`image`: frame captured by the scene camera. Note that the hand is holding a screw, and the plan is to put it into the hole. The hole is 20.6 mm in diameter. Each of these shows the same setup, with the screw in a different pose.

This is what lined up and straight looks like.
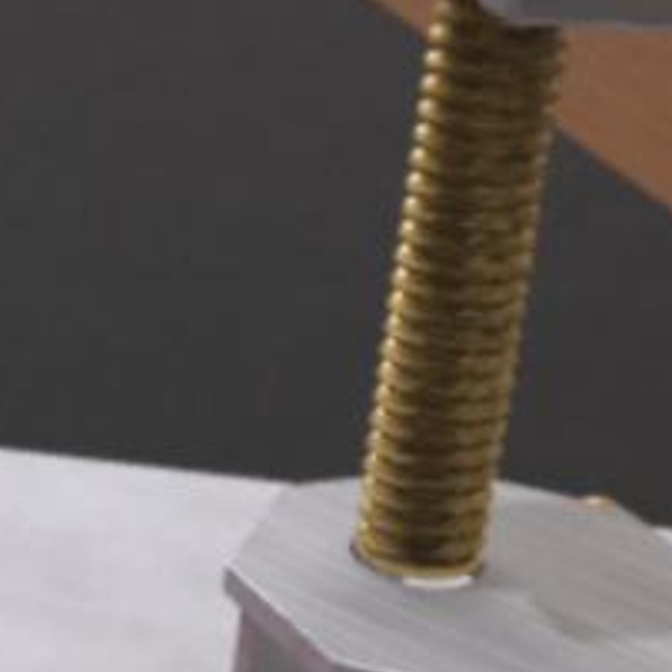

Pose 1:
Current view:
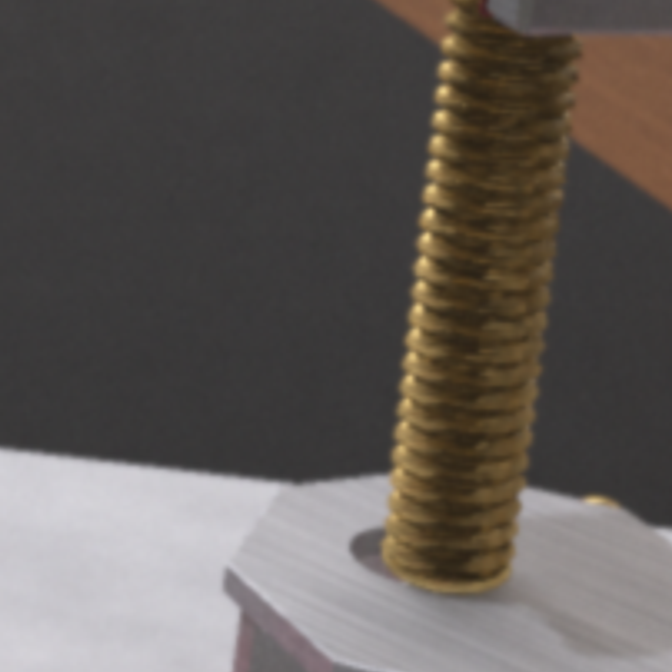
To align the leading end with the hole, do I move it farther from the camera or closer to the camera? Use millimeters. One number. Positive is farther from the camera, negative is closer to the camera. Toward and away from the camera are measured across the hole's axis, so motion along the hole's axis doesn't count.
3.1
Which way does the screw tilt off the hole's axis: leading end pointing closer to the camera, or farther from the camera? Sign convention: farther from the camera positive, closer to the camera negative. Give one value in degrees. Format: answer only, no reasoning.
1
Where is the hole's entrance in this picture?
(417, 555)
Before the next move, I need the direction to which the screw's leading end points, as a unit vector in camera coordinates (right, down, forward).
[-0.09, 0.95, 0.30]

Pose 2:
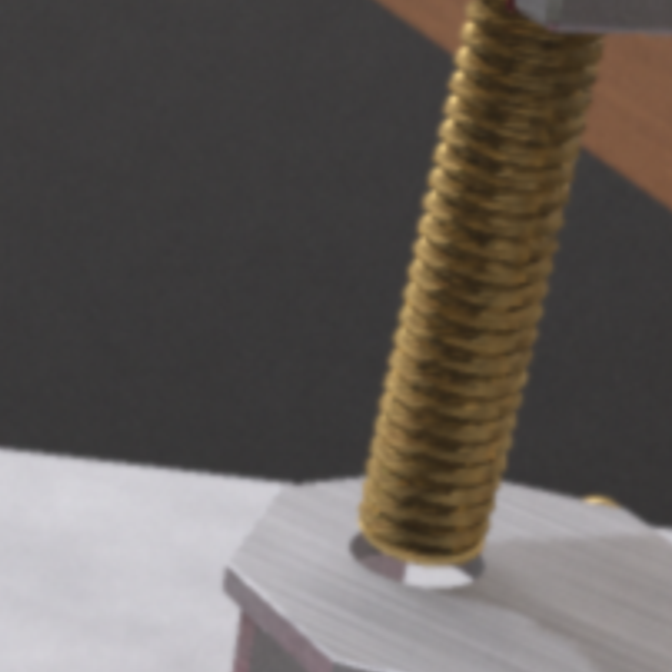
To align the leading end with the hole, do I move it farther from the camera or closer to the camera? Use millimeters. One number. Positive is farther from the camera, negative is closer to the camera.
0.0
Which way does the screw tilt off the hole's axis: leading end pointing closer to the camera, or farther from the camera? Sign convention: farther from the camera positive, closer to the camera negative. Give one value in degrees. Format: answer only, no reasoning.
7
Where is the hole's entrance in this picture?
(417, 555)
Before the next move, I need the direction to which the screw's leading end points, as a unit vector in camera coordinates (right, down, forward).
[-0.16, 0.90, 0.41]

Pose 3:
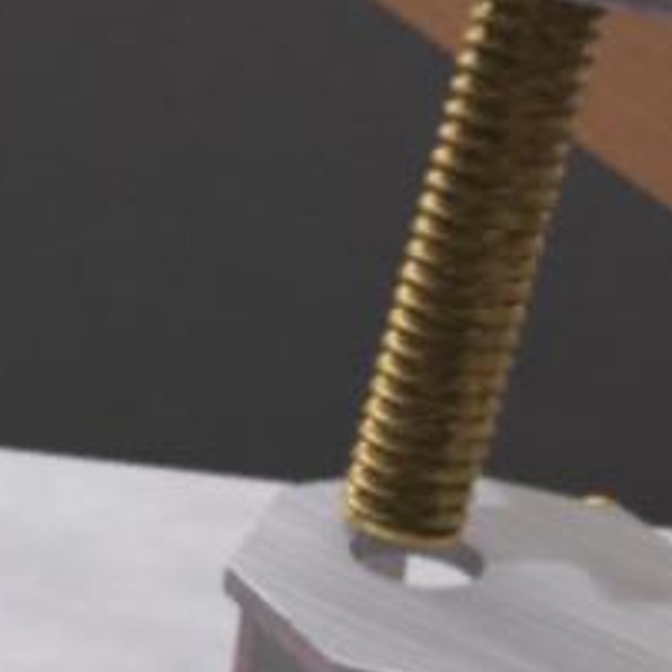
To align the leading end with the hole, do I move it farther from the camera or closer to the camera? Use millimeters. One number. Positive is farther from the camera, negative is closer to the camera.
-7.5
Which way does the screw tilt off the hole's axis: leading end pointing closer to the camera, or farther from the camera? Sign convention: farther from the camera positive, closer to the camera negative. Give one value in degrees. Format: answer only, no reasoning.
-4
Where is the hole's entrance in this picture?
(417, 555)
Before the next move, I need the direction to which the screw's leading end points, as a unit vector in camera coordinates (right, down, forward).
[-0.24, 0.94, 0.23]

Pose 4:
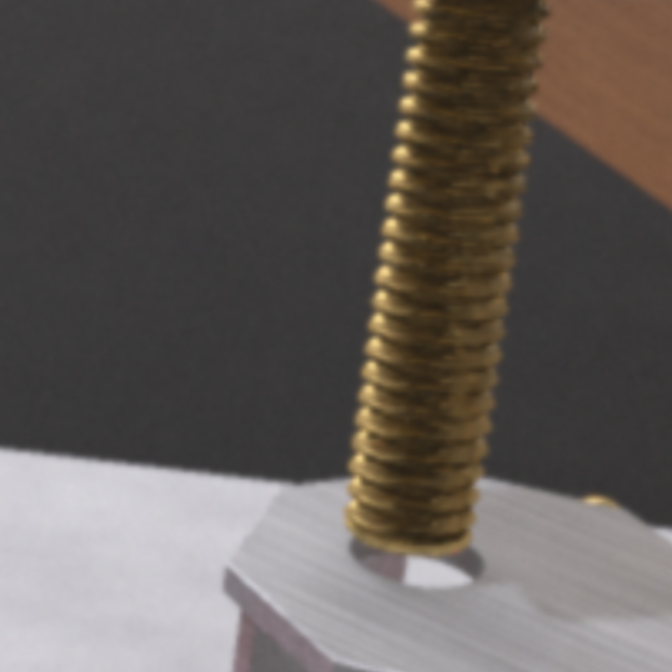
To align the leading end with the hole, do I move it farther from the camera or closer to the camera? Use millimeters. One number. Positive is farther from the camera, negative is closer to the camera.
0.9
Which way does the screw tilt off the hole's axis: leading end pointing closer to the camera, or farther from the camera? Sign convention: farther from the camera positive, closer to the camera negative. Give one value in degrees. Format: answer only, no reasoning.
-3
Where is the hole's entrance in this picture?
(417, 555)
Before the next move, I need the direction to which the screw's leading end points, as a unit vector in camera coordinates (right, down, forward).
[-0.12, 0.96, 0.24]

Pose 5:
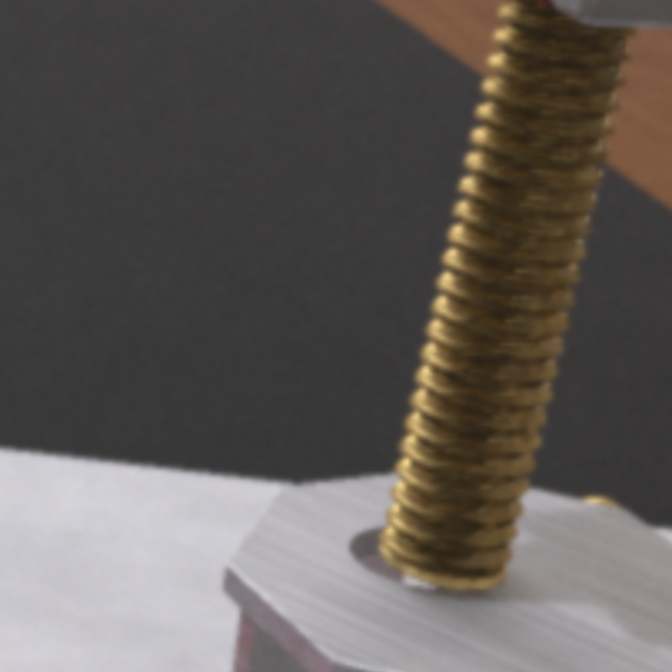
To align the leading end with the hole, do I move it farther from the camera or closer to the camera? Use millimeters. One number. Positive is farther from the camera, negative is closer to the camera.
3.4
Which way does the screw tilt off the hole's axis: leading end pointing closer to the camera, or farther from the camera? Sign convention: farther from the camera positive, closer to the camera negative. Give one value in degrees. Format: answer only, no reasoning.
-3
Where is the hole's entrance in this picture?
(417, 555)
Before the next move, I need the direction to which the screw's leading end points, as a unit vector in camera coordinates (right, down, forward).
[-0.19, 0.95, 0.25]
